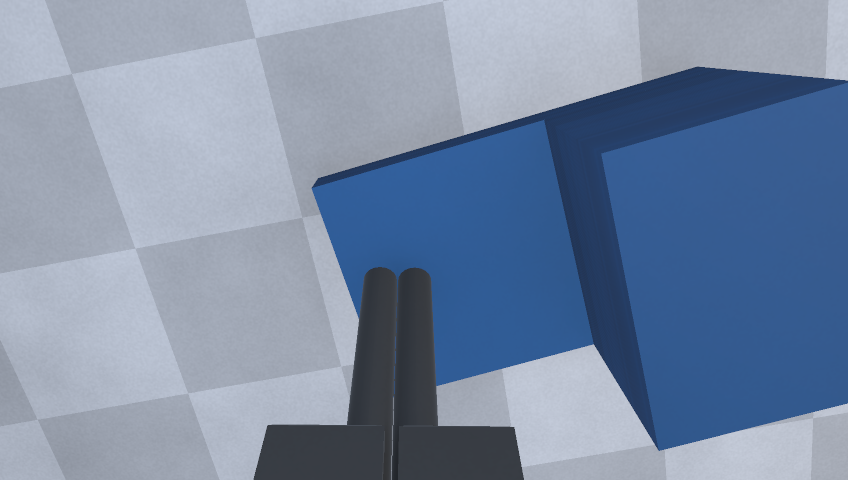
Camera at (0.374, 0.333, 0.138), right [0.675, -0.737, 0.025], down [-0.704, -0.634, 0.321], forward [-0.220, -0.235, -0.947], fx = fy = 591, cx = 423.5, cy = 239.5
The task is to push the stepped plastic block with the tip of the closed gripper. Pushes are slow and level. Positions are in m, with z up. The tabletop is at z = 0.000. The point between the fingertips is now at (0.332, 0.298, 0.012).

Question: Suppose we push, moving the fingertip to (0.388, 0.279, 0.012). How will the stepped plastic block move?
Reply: It slides, and turns clockwise by about 10° (seen from above).

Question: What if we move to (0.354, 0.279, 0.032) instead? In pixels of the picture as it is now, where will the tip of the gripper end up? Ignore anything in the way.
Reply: (540, 313)
